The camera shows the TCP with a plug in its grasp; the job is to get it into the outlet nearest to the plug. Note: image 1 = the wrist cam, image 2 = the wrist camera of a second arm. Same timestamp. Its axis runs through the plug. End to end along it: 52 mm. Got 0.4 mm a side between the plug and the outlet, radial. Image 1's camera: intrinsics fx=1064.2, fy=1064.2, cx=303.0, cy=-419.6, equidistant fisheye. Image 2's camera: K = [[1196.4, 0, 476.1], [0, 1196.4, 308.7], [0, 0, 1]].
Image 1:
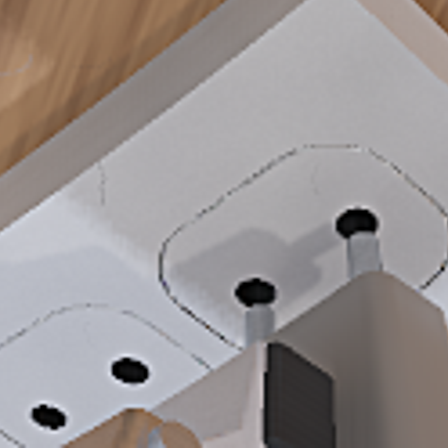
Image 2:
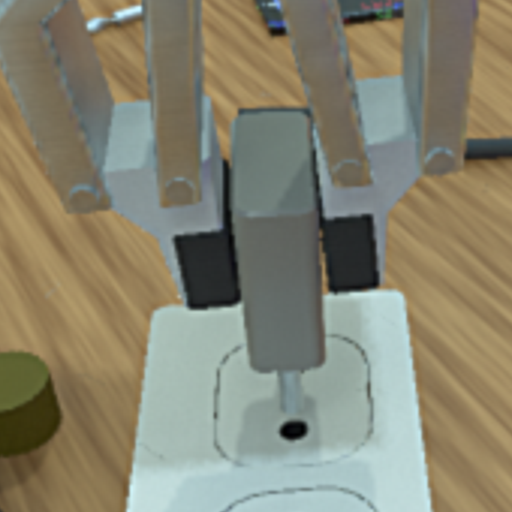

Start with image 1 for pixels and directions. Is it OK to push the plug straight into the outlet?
No. Move the plug 0.6 mm to the left and 0.7 mm away from the viewer. Then guide it straight in.
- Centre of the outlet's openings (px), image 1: [305, 260]
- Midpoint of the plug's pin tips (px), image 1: [310, 279]
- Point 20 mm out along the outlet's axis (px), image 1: [308, 353]
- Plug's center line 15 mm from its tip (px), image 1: [314, 353]
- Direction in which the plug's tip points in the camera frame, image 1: [-0.03, -0.06, 1.00]
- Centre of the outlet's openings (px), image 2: [293, 397]
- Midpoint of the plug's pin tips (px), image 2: [290, 375]
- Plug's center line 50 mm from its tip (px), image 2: [273, 168]
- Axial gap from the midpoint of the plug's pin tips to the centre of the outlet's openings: 5.3 mm
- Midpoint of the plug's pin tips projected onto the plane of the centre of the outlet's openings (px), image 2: [292, 394]
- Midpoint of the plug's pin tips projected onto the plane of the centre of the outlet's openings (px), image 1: [309, 256]
